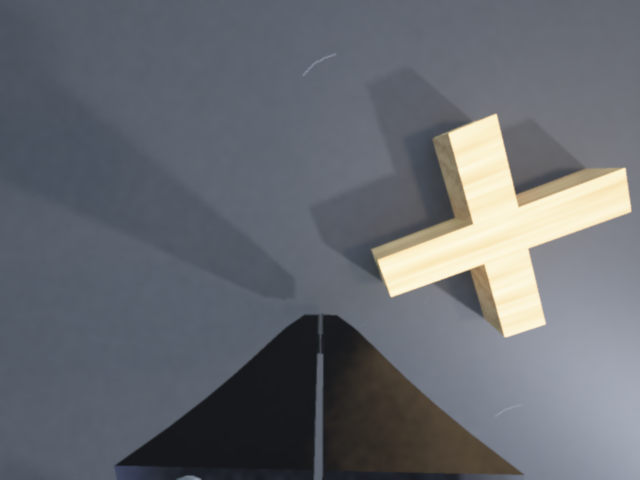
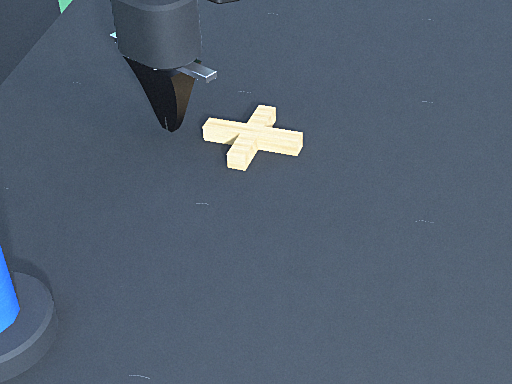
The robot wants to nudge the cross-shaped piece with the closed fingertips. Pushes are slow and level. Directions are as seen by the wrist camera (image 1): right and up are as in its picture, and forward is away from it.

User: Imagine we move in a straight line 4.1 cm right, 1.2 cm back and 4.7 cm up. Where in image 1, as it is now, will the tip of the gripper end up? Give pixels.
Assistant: (429, 207)

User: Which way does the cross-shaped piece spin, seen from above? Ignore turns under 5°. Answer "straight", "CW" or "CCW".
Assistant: CW

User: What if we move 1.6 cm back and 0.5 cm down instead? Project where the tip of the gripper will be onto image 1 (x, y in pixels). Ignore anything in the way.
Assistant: (320, 349)
